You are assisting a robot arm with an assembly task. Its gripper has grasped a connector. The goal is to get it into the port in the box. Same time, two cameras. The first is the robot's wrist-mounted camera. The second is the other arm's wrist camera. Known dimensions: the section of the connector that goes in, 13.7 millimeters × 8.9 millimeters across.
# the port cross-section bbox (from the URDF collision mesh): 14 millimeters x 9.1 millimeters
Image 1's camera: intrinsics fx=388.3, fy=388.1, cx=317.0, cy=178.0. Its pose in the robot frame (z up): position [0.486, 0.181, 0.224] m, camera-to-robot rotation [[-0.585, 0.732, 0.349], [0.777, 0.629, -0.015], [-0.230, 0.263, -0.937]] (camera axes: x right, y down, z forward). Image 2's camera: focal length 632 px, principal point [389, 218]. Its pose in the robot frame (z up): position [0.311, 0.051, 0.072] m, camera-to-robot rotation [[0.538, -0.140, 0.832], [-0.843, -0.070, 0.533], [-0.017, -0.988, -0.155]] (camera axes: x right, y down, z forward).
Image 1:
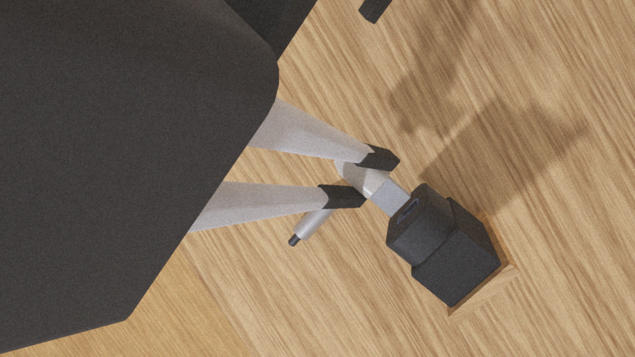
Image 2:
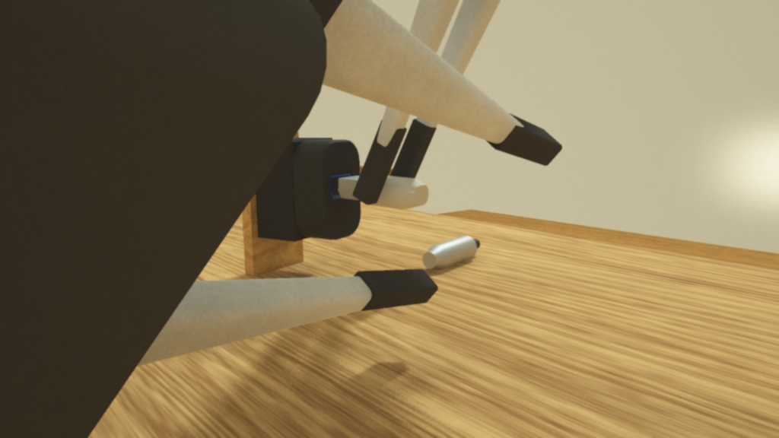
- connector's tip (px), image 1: [401, 204]
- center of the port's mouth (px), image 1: [407, 210]
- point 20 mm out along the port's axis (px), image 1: [375, 184]
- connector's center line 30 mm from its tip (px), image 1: [354, 164]
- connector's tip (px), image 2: [347, 186]
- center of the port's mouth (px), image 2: [340, 186]
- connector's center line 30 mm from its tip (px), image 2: [404, 193]
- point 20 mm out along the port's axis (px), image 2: [377, 188]
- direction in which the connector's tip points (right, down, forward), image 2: [-0.83, -0.12, 0.54]
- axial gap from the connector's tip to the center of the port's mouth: 0.0040 m
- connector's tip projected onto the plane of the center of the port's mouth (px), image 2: [340, 186]
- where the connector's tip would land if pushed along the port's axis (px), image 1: [407, 210]

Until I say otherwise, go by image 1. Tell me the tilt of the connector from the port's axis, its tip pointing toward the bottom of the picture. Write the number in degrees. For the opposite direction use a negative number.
2

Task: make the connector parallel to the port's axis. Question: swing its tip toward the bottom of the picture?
no

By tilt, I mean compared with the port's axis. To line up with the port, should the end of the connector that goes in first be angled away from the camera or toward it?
away

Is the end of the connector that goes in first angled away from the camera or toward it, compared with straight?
toward
